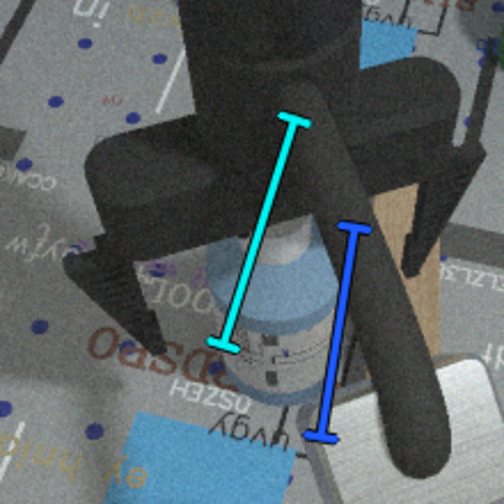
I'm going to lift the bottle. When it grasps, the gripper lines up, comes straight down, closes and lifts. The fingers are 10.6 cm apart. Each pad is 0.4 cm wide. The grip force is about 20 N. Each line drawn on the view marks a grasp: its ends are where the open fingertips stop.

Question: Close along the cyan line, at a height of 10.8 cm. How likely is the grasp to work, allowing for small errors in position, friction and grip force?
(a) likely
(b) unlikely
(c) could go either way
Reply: a
